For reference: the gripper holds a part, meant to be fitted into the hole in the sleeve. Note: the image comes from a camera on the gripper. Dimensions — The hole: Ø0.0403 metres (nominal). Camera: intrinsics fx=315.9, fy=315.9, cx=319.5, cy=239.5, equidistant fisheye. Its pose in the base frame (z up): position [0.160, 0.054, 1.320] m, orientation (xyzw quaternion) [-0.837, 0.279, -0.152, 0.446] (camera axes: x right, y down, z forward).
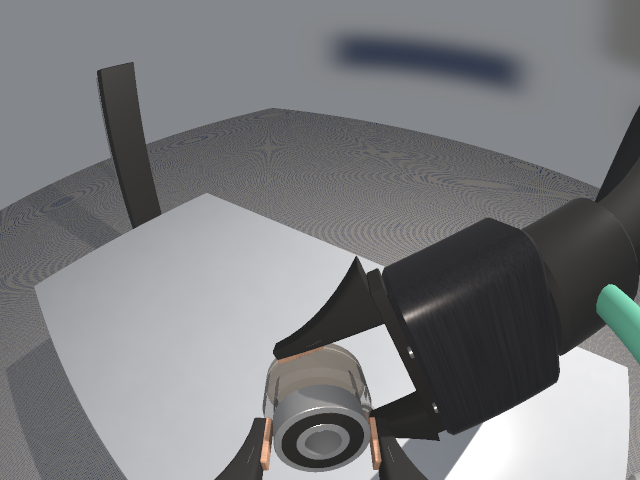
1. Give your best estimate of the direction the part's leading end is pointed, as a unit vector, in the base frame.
[0.42, 0.80, -0.42]
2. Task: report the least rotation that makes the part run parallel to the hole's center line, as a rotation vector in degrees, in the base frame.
[1, -3, -5]
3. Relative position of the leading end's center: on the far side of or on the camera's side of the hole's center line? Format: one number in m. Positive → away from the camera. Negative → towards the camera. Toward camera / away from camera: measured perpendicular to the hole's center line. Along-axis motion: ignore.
-0.0002
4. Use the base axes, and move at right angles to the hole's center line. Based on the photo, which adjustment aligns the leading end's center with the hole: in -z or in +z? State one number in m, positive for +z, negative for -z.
-0.0002
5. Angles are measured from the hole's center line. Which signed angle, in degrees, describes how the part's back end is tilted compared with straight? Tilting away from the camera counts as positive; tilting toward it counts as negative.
-2°
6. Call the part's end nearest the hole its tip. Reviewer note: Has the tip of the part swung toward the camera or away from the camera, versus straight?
The tip has swung 2° away from the camera.
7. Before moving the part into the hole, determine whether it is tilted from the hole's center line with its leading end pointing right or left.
Left
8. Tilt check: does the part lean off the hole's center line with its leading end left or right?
Left
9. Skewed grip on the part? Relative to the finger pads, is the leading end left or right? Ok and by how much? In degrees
9° left
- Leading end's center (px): [317, 419]
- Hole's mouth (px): [317, 410]
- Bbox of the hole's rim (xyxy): [273, 376, 361, 439]
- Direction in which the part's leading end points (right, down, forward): [-0.15, -0.15, 0.98]
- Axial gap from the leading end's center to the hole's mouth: 0.0064 m
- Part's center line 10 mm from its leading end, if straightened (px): [319, 435]
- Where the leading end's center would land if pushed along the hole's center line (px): [317, 410]
